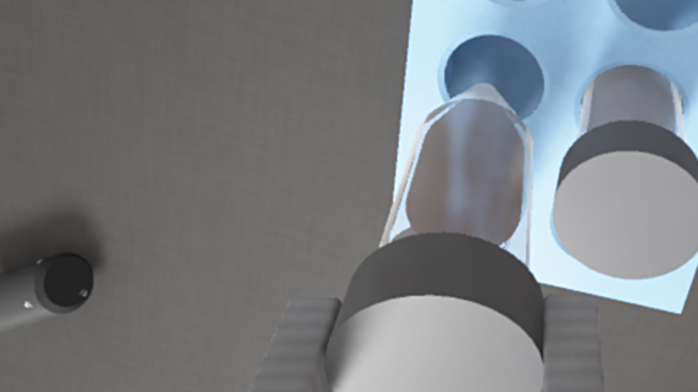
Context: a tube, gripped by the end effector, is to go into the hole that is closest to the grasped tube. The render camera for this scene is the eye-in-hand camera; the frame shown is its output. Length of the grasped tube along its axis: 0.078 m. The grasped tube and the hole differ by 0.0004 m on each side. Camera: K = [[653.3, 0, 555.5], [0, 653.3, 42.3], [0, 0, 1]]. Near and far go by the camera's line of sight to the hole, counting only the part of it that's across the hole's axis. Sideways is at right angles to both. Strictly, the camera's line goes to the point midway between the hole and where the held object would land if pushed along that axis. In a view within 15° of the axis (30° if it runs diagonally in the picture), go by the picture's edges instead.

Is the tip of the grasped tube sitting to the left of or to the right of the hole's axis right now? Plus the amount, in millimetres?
Left, 1 mm
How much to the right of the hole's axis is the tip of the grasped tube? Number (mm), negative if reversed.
-1
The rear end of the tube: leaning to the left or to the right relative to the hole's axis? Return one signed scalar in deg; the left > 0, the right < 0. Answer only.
-8
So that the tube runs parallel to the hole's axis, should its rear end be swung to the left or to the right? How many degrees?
Left, 8°
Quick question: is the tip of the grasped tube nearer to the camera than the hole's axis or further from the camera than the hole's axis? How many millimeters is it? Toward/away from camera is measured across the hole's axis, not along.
Nearer, 1 mm
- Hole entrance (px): (493, 83)
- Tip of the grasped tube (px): (483, 94)
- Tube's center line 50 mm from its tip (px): (459, 235)
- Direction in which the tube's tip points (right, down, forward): [-0.01, -0.45, 0.90]
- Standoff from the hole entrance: 8 mm
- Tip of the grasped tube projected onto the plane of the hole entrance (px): (490, 79)
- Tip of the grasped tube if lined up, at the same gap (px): (486, 98)
